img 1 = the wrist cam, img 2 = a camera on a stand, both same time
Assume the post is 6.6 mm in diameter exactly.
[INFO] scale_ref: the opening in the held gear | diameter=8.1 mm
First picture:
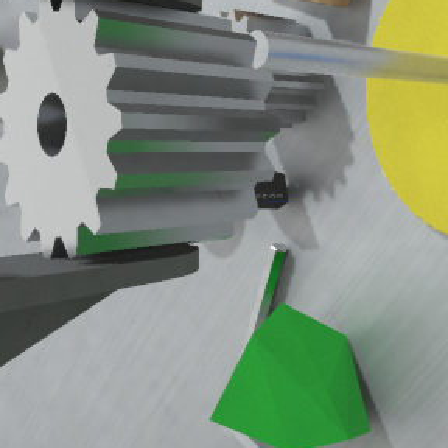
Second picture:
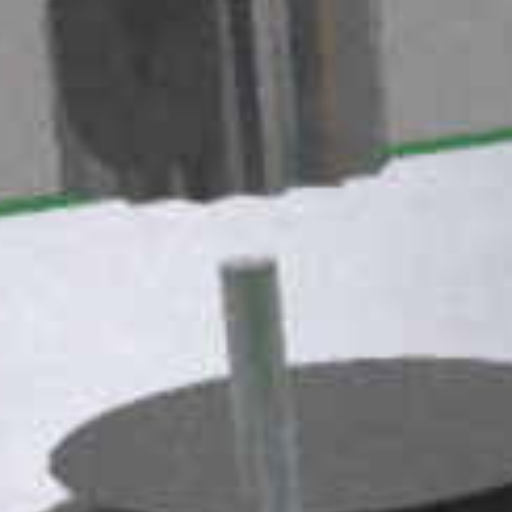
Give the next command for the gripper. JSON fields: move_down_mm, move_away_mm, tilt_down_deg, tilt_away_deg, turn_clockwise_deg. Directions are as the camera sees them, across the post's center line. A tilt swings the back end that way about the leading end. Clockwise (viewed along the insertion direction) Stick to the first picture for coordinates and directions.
{"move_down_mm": -13.4, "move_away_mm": 6.7, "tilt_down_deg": 2, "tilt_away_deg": 0, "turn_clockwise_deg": 0}
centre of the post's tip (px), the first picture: (256,49)
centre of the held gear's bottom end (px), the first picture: (208,129)
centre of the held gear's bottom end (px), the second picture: (226,177)
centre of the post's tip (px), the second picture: (247,261)
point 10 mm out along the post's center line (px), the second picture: (238,174)
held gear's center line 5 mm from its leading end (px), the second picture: (222,130)
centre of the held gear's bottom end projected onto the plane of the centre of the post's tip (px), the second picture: (238,290)
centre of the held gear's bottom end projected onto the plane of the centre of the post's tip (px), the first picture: (278,128)
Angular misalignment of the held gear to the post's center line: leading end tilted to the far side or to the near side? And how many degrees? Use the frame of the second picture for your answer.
near side, 1°
